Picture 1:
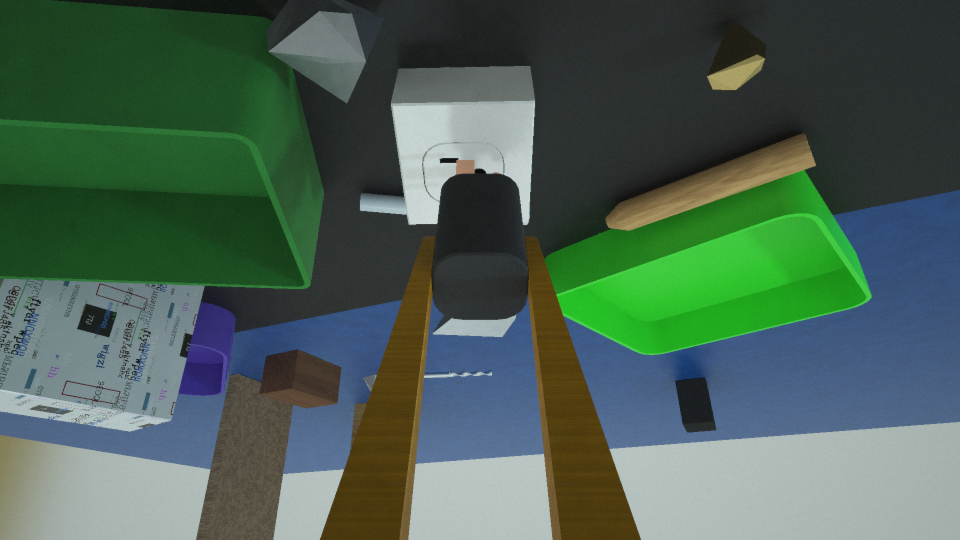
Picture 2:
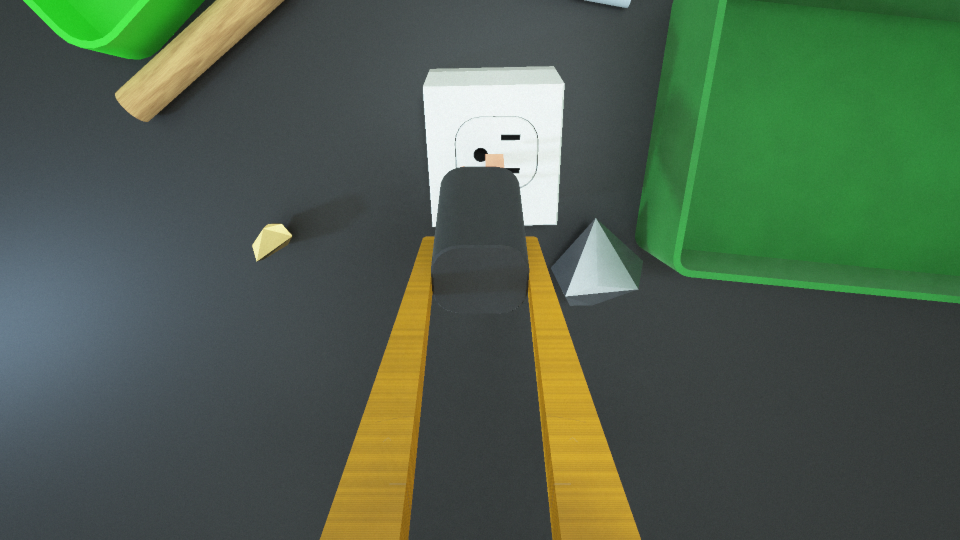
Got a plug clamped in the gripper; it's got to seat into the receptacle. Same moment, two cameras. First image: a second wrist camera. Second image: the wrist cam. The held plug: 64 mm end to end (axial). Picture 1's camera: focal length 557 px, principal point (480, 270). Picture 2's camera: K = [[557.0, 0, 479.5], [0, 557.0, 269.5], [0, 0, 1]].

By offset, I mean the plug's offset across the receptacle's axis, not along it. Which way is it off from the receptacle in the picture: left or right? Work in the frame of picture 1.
Right
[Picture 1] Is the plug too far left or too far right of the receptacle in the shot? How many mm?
Right, 6.1 mm
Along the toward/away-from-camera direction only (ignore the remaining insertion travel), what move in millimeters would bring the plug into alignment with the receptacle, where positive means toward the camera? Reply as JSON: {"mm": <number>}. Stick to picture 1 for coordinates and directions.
{"mm": -4.0}
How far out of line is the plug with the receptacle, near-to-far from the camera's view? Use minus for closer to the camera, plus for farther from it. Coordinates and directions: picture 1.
-4.0 mm
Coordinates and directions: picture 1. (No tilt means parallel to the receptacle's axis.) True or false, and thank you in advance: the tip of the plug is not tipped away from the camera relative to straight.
False
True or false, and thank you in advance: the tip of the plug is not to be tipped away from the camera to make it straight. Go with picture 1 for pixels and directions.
True
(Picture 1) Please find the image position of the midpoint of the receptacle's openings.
(463, 174)
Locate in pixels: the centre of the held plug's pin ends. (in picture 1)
(479, 177)
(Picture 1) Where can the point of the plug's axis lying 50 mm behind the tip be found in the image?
(480, 258)
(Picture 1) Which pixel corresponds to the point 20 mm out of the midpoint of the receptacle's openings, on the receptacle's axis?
(462, 207)
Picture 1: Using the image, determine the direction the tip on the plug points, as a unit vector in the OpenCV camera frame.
[0.00, -0.61, 0.79]
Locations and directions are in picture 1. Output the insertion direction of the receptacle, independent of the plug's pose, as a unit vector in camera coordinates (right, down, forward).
[0.00, -0.71, 0.71]
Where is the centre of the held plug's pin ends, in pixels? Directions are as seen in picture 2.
(479, 171)
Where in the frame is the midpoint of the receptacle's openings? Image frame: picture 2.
(496, 154)
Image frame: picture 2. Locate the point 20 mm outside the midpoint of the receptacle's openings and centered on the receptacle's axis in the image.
(498, 173)
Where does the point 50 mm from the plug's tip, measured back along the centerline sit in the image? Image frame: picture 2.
(480, 252)
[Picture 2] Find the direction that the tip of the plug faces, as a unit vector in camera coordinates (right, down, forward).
[0.00, -0.61, 0.79]
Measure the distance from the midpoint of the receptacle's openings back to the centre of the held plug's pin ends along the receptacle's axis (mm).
7.2 mm
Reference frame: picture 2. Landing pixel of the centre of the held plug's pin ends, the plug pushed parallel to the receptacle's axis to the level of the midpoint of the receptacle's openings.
(479, 164)
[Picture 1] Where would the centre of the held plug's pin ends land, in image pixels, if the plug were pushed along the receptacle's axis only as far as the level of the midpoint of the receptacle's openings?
(479, 165)
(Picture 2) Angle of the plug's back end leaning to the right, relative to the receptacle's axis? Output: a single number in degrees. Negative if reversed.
-0.3
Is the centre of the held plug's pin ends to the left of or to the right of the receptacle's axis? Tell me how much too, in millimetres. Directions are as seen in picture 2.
Left, 6.3 mm
